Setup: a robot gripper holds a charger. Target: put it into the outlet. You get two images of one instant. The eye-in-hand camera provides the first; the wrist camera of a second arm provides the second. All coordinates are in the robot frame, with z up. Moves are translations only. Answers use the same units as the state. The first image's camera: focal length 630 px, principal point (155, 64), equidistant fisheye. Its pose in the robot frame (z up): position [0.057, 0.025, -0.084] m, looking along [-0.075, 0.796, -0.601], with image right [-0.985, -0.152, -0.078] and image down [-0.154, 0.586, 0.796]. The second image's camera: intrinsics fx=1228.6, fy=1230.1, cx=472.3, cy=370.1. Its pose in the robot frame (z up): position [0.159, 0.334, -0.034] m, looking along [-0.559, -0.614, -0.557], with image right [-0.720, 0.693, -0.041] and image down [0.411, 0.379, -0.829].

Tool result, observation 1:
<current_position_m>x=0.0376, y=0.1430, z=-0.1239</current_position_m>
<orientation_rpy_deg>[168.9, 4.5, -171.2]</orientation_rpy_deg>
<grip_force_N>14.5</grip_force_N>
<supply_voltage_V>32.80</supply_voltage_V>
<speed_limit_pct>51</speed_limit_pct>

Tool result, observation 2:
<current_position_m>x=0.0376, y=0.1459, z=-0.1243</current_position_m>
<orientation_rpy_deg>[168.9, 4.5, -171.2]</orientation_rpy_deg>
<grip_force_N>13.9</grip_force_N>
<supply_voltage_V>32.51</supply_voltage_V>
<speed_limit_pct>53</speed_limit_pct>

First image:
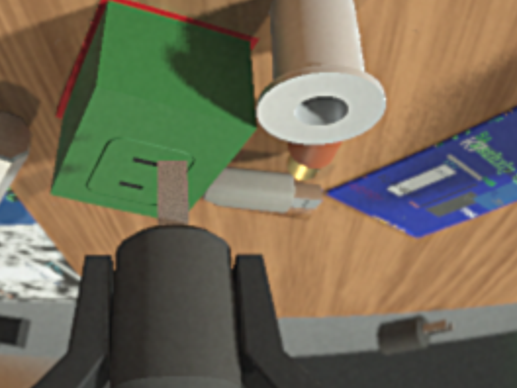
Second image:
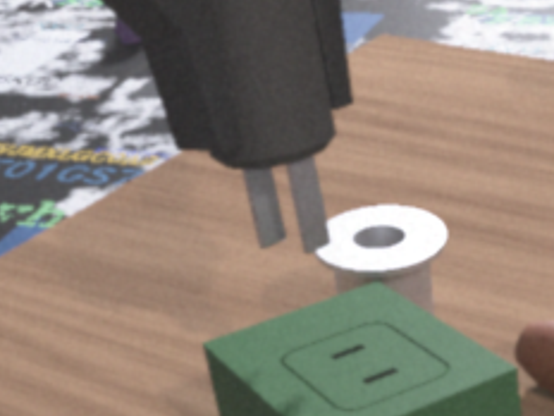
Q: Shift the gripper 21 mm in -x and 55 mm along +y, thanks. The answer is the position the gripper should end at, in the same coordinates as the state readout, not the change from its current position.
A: x=0.0166, y=0.2009, z=-0.1243
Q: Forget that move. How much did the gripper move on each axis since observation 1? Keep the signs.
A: x=0.0000, y=0.0029, z=-0.0004
